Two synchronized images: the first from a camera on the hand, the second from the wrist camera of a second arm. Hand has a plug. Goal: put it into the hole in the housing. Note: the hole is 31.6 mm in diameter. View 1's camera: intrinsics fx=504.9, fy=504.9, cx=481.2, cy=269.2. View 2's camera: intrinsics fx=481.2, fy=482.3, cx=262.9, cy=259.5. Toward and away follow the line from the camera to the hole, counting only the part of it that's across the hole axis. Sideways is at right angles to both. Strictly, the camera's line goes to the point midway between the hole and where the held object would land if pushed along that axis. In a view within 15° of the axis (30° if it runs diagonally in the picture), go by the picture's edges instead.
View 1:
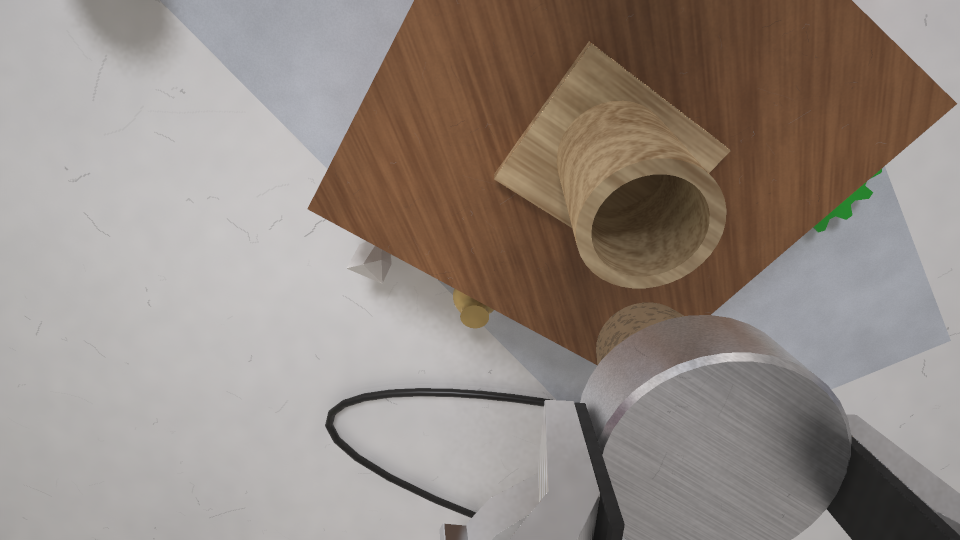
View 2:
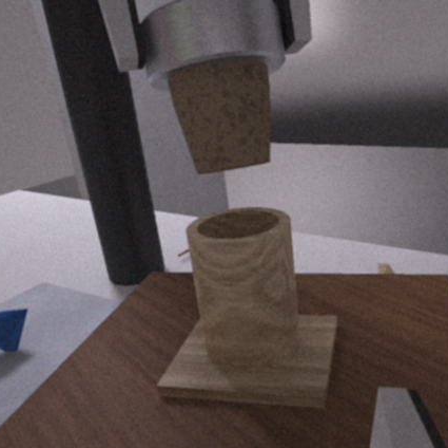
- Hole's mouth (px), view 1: (649, 228)
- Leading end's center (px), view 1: (643, 346)
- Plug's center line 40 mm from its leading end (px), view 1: (709, 450)
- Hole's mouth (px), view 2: (238, 223)
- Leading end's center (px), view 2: (234, 168)
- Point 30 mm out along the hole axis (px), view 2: (228, 144)
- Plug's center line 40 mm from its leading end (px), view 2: (211, 37)
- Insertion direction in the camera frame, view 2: [0.10, 0.91, 0.40]
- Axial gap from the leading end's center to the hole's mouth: 25.7 mm
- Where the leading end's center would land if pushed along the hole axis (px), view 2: (243, 242)
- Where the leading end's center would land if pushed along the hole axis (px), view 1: (622, 287)
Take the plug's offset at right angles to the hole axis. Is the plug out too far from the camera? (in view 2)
No
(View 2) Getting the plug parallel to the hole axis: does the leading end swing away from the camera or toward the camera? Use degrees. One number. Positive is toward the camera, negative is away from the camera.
-14
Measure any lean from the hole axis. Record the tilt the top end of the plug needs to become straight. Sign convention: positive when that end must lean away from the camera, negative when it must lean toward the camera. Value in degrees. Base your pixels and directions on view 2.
-14°
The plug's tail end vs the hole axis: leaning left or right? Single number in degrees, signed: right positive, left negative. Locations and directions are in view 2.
-3
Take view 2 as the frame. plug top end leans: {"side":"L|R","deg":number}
{"side":"L","deg":3}
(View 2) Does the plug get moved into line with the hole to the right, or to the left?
left
